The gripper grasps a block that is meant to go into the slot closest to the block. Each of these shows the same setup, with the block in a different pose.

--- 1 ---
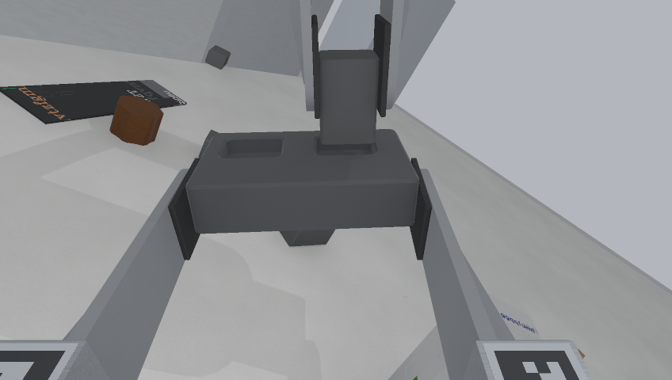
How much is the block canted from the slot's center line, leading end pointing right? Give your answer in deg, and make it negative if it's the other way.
0
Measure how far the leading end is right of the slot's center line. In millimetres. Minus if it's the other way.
0.6
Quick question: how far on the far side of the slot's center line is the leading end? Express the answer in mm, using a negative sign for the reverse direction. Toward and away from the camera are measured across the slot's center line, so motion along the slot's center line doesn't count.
0.0

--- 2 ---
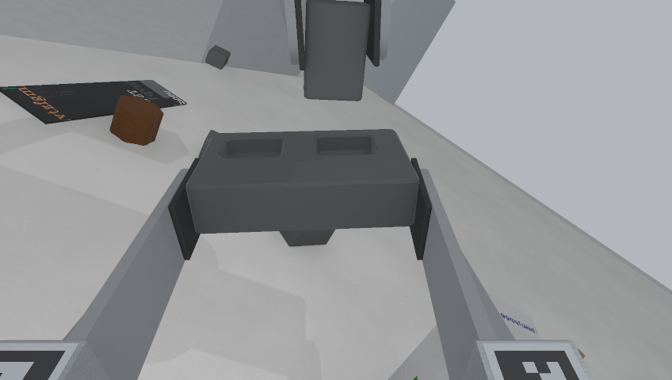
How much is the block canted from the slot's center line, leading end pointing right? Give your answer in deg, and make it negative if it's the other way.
-4
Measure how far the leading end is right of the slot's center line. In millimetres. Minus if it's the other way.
-4.3
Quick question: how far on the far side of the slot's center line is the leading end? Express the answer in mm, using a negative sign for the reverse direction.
0.0

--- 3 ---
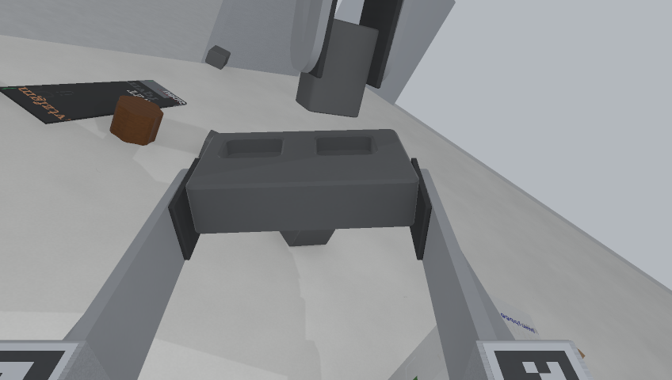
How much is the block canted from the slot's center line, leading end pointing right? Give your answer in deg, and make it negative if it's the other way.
-13
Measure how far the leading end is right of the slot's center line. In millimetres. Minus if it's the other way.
-6.1
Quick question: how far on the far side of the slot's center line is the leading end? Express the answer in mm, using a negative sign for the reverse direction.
0.0

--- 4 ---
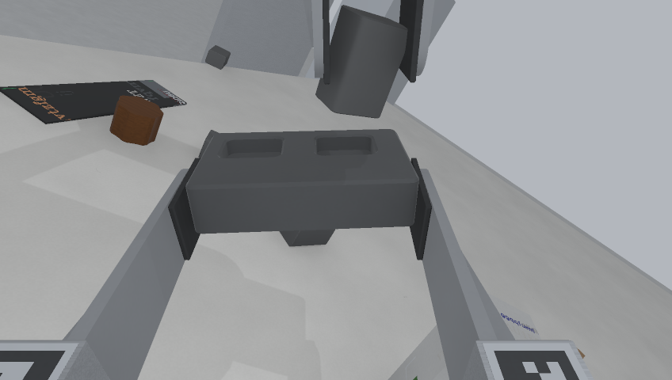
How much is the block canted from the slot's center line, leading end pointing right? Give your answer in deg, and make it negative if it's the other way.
-18
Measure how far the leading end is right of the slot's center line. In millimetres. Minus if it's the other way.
0.6
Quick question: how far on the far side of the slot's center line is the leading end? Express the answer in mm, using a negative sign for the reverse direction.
-5.2

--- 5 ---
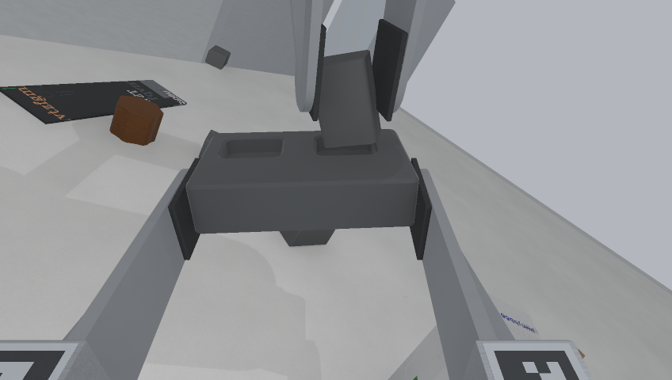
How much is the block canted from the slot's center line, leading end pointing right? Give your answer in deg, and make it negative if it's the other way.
11
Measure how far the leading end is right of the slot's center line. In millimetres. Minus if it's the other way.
2.8
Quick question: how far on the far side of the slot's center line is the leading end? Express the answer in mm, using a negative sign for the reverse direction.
0.5

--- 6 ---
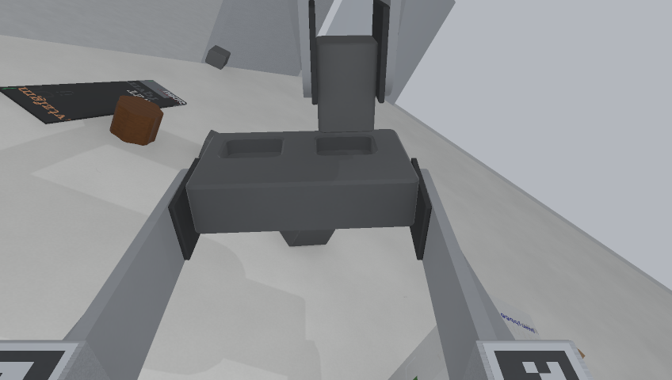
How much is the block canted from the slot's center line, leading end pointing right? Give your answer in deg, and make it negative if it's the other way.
0
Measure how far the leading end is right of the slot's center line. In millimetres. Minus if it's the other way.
0.0
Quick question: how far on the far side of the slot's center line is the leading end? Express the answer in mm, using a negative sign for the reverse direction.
0.0
